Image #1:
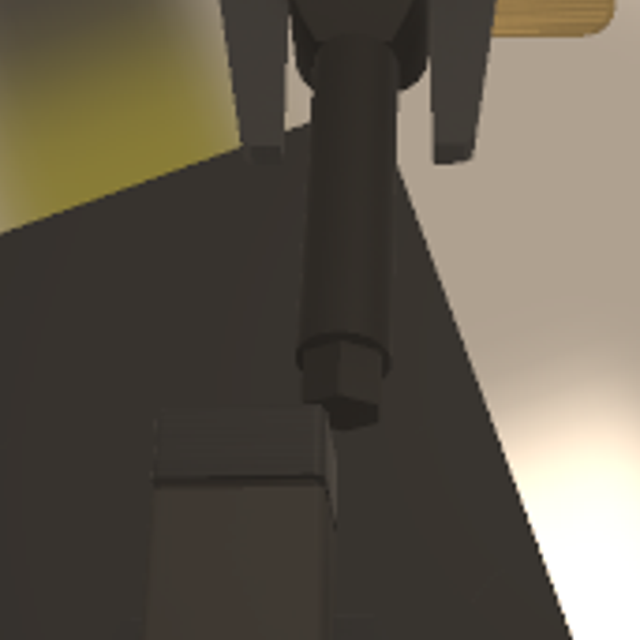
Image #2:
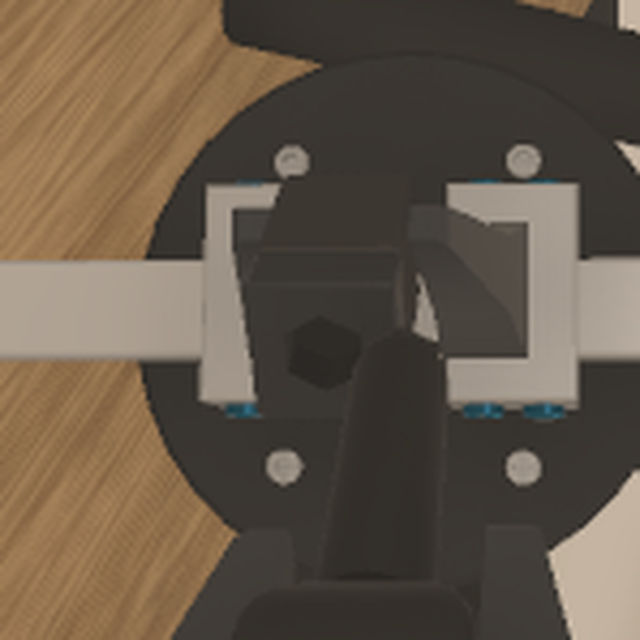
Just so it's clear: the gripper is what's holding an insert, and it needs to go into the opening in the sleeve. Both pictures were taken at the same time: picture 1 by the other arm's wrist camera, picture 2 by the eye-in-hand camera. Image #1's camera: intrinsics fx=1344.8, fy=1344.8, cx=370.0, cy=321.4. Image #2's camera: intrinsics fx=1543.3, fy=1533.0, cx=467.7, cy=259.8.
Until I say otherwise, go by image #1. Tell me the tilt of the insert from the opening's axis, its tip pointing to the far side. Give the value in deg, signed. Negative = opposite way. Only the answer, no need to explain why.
-3
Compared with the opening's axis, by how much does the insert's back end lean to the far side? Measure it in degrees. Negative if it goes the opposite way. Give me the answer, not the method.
3
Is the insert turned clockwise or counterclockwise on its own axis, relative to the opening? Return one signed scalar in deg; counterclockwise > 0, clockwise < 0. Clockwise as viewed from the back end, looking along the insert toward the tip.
0
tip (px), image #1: (341, 413)
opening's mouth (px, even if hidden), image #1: (251, 438)
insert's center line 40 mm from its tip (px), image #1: (356, 61)
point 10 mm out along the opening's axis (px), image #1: (255, 334)
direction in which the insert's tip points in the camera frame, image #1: [-0.03, 0.87, -0.50]
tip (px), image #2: (403, 361)
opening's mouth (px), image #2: (323, 353)
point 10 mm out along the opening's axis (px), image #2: (308, 414)
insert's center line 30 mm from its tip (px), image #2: (379, 556)
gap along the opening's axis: 2.4 mm
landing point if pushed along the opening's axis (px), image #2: (405, 347)
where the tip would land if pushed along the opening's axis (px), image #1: (341, 439)
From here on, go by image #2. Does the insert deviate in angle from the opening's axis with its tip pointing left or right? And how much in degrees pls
left, 1°
